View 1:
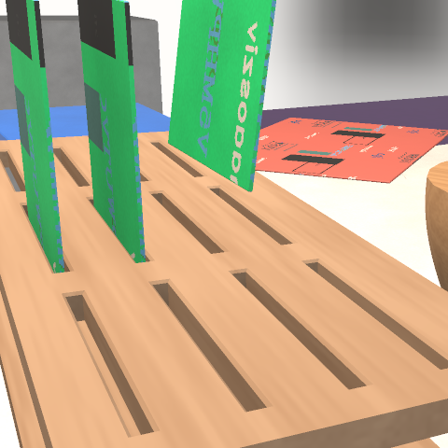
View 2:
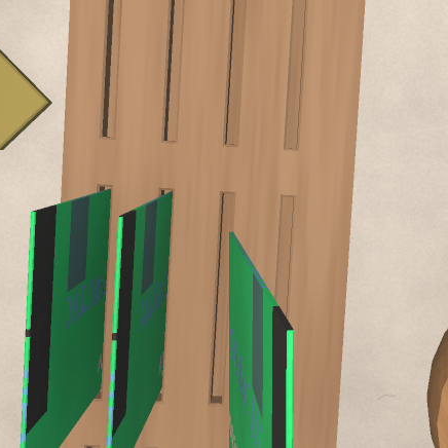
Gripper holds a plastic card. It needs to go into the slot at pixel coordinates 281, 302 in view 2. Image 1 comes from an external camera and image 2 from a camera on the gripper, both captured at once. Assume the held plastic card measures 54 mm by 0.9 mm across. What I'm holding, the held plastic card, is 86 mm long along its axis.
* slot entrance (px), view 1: (247, 211)
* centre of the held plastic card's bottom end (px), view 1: (205, 165)
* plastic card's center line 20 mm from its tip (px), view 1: (215, 78)
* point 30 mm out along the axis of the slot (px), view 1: (244, 91)
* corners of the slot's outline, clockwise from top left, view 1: (208, 186), (219, 185), (294, 242), (282, 244)
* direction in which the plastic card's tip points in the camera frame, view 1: [-0.16, 0.96, 0.23]
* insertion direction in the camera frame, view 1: [-0.04, 0.95, 0.31]
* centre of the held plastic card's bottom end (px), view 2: (230, 341)
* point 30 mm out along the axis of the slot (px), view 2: (282, 335)
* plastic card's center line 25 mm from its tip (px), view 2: (240, 377)
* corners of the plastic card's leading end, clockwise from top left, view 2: (229, 237), (233, 237), (232, 444), (228, 444)
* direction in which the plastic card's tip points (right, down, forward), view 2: [-0.20, -0.05, 0.98]
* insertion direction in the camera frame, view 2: [-0.05, -0.05, 1.00]
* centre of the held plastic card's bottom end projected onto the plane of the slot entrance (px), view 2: (234, 325)
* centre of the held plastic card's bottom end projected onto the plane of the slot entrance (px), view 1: (207, 224)
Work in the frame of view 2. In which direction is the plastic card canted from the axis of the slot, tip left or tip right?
left
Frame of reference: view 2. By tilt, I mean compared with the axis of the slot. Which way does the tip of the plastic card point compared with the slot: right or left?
Left
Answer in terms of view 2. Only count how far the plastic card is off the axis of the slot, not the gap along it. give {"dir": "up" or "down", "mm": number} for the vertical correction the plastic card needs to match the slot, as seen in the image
{"dir": "up", "mm": 6.0}
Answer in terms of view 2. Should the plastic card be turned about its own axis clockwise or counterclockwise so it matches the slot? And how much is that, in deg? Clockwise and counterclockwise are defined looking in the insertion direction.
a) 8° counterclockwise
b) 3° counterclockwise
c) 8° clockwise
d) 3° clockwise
d
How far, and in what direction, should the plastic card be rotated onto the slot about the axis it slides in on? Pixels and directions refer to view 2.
3 degrees clockwise
